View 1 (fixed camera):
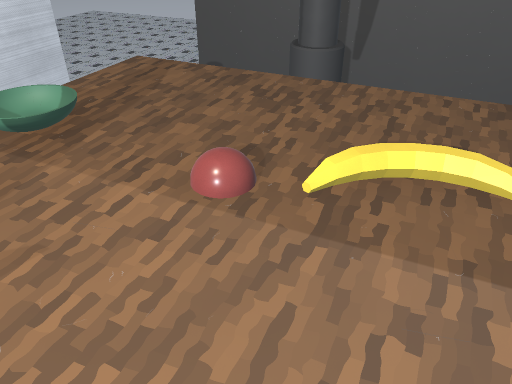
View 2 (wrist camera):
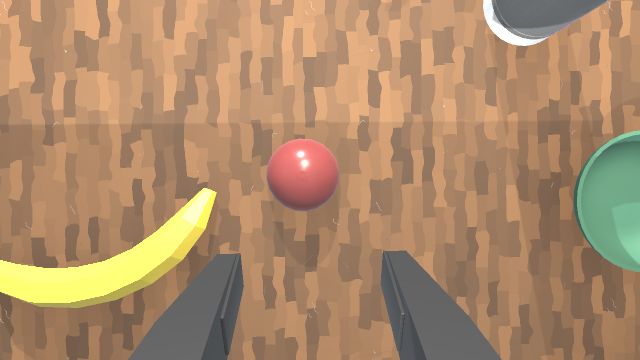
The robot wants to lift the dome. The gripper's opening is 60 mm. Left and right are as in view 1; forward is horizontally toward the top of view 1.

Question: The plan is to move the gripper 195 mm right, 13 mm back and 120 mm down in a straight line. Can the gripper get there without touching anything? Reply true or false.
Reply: true
